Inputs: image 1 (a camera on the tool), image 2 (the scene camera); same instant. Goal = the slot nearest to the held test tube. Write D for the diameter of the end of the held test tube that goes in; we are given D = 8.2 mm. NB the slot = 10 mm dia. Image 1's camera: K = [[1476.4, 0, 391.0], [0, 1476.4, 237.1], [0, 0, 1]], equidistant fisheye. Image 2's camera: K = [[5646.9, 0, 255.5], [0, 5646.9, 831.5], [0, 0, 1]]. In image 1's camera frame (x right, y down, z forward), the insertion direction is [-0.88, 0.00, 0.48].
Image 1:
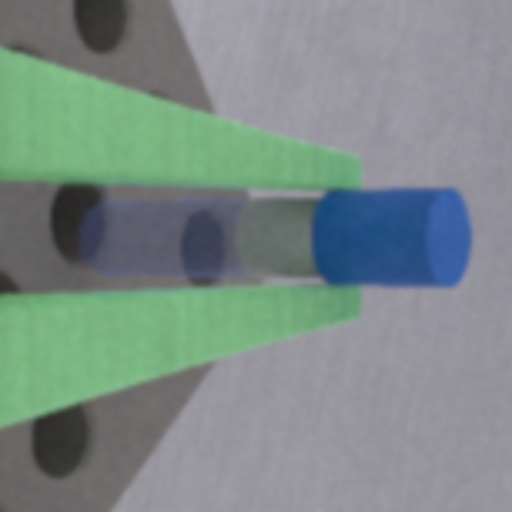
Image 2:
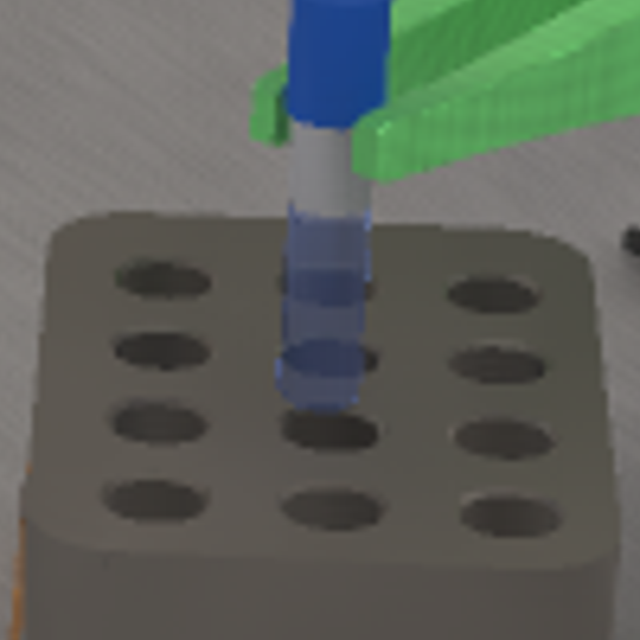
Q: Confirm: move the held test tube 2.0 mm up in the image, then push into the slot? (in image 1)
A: Yes. It's already straight, so go ahead.
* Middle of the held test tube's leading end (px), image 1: (99, 237)
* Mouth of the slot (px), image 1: (82, 220)
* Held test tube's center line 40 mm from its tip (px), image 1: (413, 237)
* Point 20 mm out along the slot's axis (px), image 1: (224, 219)
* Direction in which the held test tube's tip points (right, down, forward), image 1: [-0.88, 0.00, 0.48]
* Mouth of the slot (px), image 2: (331, 427)
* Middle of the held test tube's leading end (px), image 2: (318, 396)
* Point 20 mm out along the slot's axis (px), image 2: (342, 246)
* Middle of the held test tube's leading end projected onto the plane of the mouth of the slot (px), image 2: (317, 421)
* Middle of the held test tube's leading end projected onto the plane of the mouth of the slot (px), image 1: (81, 237)
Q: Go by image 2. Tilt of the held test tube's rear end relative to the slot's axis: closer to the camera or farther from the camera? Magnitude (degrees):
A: 0 deg
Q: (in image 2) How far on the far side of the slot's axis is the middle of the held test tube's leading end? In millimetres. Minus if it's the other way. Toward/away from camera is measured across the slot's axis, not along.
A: 1.3
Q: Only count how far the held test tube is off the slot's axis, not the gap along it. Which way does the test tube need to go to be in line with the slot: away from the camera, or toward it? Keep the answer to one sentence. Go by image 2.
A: It needs to go toward the camera.
